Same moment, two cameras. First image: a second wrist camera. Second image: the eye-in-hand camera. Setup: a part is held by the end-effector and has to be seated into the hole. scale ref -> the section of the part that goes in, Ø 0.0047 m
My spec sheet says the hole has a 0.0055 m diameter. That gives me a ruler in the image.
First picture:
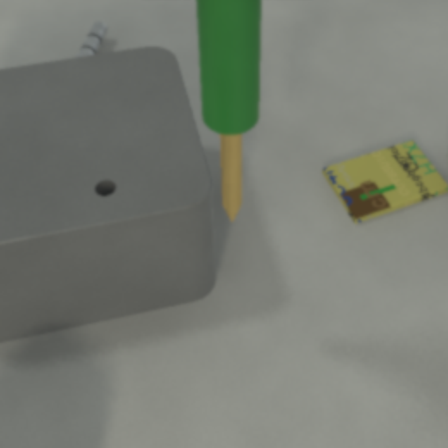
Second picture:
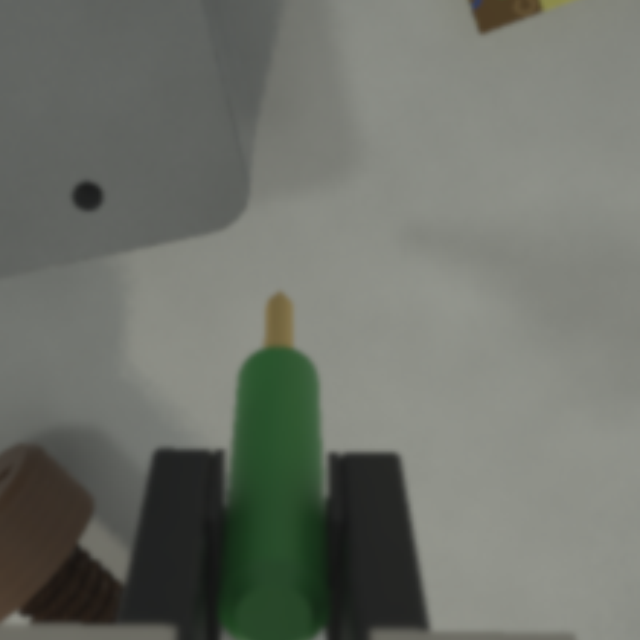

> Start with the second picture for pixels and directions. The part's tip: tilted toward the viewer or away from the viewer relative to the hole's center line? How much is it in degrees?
0°

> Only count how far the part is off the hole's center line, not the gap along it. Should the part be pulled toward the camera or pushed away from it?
pulled

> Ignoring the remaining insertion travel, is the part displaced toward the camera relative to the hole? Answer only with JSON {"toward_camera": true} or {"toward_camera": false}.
{"toward_camera": false}

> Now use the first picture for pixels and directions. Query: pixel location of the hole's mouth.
(105,188)

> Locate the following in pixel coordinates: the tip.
(232,220)

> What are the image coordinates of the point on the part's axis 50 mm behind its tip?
(229,63)

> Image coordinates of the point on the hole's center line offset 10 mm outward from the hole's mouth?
(100,162)

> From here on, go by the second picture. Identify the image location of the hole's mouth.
(87,196)

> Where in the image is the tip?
(279,292)

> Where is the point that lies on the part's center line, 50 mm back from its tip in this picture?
(277,428)

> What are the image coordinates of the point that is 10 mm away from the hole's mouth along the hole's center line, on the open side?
(79,214)

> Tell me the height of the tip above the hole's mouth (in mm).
5.5 mm

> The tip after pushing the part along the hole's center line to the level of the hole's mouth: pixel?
(280,280)

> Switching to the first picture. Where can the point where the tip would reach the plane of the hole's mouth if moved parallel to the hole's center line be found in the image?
(232,234)
